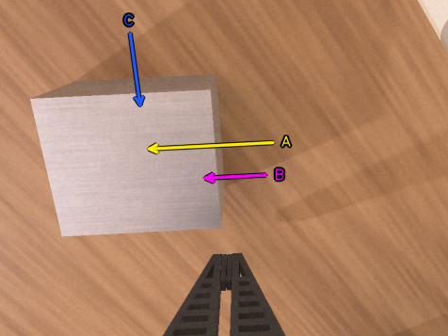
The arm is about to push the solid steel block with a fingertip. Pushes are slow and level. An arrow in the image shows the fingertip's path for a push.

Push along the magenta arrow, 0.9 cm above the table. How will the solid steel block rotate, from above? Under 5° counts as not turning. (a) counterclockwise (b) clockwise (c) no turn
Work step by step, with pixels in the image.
The push goes from (265, 175) to (205, 178).
In the image, it goes mostly left.
The center of mass is at (143, 150). Projected to the push's height, it's at (148, 144).
The push's line passes below the center of mass.
Pushing left, below the center of mass, turns it clockwise.
Answer: b
